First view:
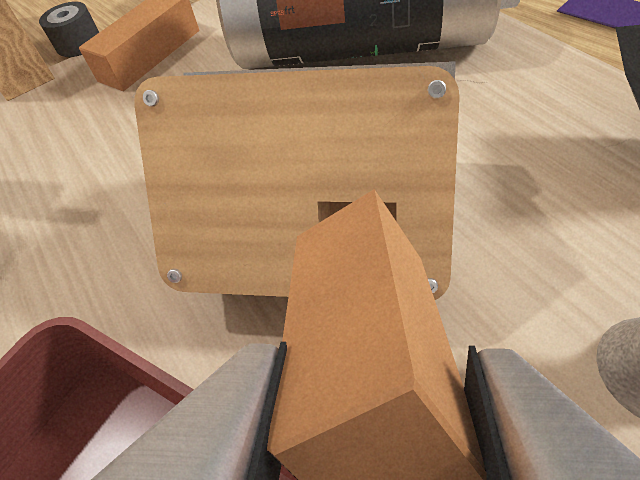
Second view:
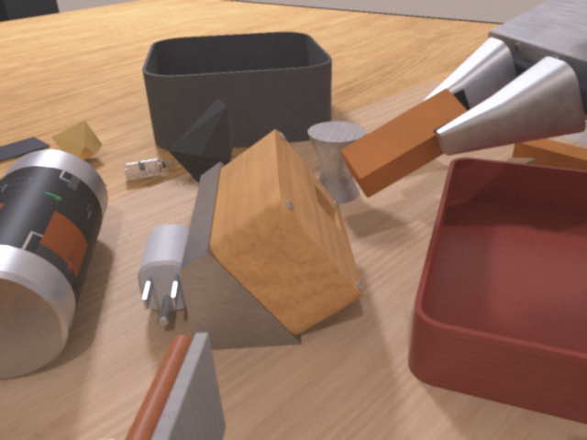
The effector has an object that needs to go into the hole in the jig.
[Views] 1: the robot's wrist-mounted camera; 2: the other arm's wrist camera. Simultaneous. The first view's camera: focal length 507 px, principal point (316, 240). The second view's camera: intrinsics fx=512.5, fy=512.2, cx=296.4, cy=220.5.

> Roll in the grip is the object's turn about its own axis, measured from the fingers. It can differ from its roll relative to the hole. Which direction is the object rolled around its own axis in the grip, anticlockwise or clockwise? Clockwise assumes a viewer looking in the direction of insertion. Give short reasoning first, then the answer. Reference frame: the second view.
Across its leading end, its midline runs from (345, 161) to (362, 188)
Square in the fingers, that would run from (348, 168) to (359, 181)
So it's rolled about 31° anticlockwise
Answer: anticlockwise

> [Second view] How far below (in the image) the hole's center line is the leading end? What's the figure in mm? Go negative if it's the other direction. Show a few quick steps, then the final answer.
Leading end at (353, 174), hole at (327, 206)
Gap along the axis ≈ 20.9 mm
Pushed straight in, it lands at (320, 196)
Its miss has a component of 11.5 px toward the top of the picture
Scale that way ≈ 1.89 px/mm
Offset = 11.5 / 1.89 = 6.1 mm
Answer: -6.1

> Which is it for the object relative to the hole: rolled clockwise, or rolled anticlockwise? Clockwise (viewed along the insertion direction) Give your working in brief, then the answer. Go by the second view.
Across its leading end, its midline runs from (345, 161) to (362, 188)
Matched to the hole, that would run from (348, 168) to (359, 181)
So it's rolled about 31° anticlockwise
Answer: anticlockwise

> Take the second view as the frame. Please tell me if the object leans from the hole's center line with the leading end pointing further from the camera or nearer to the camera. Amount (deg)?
nearer, 11°
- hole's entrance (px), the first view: (356, 239)
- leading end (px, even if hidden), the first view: (359, 246)
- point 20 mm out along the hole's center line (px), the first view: (347, 265)
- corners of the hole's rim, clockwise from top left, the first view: (317, 201), (396, 202), (395, 276), (320, 274)
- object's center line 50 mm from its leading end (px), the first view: (375, 401)
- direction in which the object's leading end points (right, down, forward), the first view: [0.03, -0.44, 0.90]
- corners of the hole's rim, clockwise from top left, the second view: (313, 183), (335, 210), (341, 230), (317, 202)
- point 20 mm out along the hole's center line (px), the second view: (358, 185)
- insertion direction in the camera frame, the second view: [-0.81, 0.53, 0.25]
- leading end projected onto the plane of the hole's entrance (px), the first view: (367, 221)

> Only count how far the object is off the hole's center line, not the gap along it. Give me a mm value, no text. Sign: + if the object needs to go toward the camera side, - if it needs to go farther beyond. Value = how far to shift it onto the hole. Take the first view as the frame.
-6.0

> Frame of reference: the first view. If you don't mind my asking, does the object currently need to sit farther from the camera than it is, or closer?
farther
